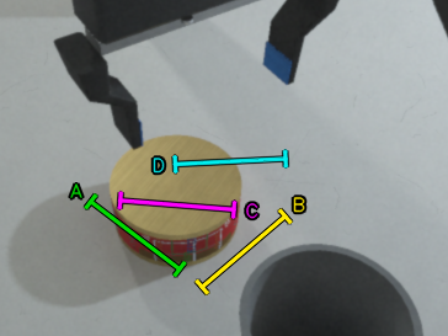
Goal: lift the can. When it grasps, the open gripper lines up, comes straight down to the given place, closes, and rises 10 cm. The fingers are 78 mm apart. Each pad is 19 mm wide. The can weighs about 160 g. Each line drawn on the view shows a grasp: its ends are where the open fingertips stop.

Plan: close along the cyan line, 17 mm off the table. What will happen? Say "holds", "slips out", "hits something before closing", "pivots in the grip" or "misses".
hits something before closing
